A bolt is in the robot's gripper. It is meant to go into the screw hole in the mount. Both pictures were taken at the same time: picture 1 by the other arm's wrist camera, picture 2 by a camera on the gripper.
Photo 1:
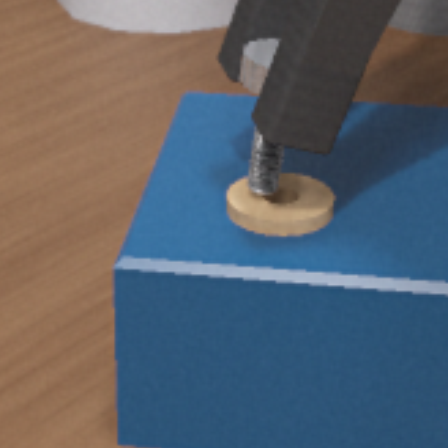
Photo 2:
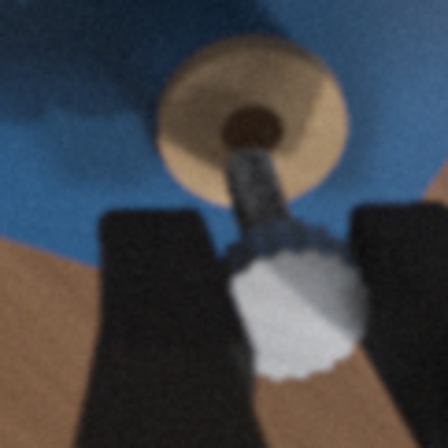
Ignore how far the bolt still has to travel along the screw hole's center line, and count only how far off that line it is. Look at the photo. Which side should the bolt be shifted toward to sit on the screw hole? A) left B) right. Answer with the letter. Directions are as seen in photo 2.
B
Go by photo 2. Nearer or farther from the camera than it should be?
farther
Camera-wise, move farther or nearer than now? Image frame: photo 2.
Nearer
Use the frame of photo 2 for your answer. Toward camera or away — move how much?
3.5 mm toward the camera.
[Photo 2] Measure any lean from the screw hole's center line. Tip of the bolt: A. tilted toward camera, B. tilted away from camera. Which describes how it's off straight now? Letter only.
B
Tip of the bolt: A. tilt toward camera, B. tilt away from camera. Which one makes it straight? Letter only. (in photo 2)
A
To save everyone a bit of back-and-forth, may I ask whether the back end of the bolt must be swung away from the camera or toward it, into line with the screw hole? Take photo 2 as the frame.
Away
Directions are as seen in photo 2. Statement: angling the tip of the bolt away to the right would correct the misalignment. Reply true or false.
true
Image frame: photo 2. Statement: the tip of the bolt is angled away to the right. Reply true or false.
false
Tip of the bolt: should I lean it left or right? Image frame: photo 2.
Right.
